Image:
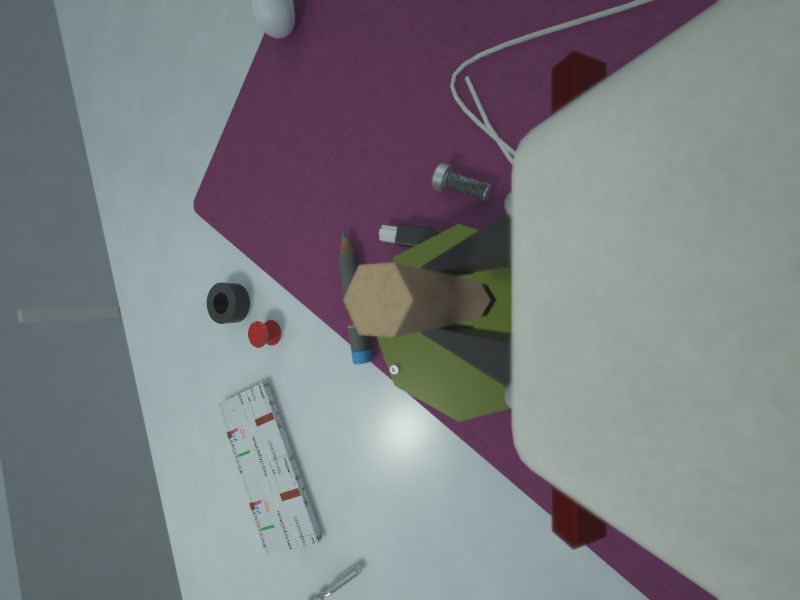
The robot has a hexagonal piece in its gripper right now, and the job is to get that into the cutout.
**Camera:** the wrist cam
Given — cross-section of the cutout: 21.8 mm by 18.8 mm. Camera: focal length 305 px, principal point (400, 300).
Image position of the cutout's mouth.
(476, 299)
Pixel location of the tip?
(468, 300)
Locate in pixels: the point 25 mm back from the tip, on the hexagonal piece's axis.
(452, 300)
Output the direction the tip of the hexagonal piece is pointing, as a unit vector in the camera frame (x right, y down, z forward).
[0.48, 0.00, 0.88]
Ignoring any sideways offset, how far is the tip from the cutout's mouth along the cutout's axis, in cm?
Can't tell exactly when looking along the axis: roughly 1.40 to 3.30 cm. A side view would settle it.
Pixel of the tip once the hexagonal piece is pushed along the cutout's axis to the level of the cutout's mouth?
(477, 300)
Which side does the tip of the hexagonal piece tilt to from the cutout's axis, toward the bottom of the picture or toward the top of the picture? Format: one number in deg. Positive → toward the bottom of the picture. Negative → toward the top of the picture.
0
